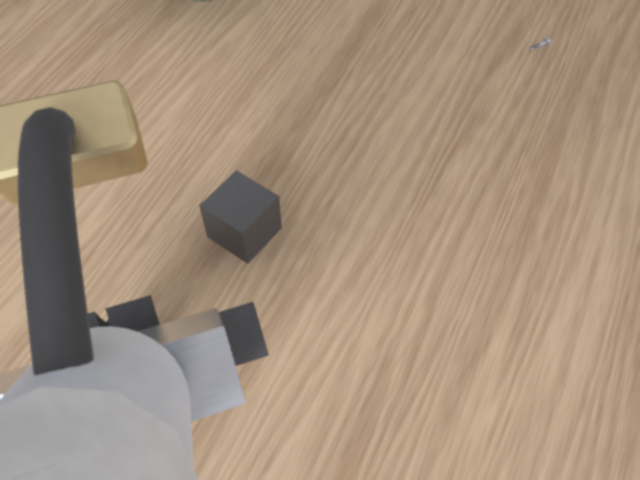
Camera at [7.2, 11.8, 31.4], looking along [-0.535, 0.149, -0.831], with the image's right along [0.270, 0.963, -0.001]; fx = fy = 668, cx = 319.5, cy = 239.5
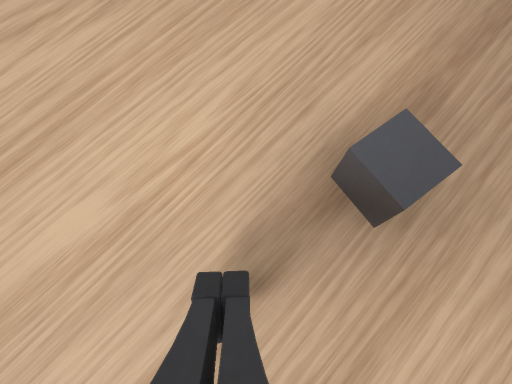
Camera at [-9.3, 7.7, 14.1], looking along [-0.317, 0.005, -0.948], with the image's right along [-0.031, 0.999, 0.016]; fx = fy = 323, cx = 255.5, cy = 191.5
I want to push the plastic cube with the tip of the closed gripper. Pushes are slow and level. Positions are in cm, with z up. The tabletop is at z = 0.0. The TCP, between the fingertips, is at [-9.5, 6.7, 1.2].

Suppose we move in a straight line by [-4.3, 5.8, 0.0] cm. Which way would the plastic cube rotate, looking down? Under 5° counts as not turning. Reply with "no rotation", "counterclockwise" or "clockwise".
no rotation
